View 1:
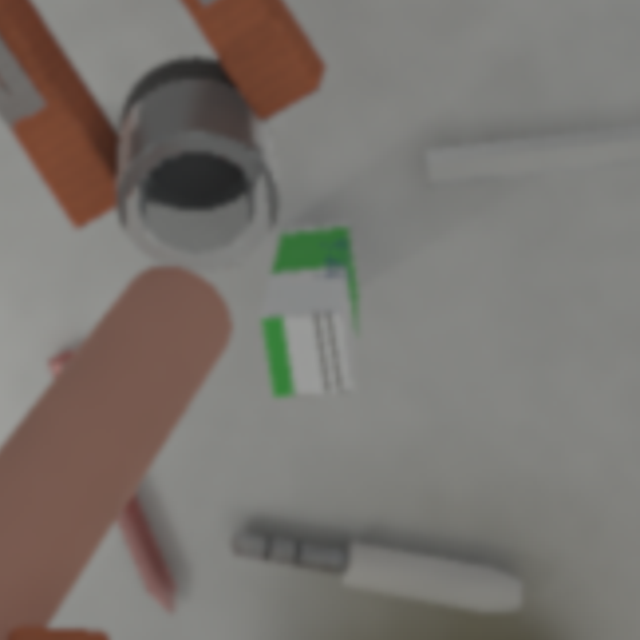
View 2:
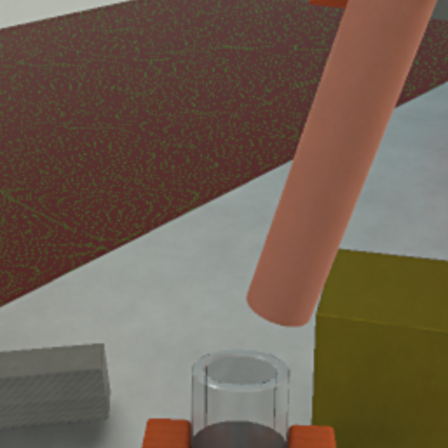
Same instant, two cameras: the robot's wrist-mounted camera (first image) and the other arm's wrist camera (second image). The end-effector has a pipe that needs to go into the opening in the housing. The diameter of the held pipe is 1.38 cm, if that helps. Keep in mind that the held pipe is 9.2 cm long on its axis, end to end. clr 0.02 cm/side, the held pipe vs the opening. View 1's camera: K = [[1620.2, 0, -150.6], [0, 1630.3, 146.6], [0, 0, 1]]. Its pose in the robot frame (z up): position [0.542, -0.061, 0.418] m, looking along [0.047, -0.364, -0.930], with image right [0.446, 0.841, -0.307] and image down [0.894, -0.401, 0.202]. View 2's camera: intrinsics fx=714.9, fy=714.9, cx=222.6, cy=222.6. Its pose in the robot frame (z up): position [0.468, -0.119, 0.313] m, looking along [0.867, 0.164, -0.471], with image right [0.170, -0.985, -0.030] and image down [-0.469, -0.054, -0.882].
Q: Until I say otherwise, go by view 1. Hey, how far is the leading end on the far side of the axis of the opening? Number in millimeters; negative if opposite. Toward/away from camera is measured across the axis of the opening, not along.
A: 9.2

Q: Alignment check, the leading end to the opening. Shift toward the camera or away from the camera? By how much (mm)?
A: Toward, 9.2 mm
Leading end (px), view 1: [176, 316]
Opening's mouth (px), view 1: [196, 205]
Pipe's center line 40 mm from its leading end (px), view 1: [42, 504]
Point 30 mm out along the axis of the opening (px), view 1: [201, 337]
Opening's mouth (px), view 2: [241, 368]
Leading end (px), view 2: [278, 306]
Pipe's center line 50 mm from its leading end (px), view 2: [366, 70]
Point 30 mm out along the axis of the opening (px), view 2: [244, 220]
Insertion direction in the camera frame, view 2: [-0.02, 0.98, 0.22]
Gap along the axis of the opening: 10.9 mm
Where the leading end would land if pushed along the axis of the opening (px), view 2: [276, 356]
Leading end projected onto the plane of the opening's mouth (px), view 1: [175, 270]
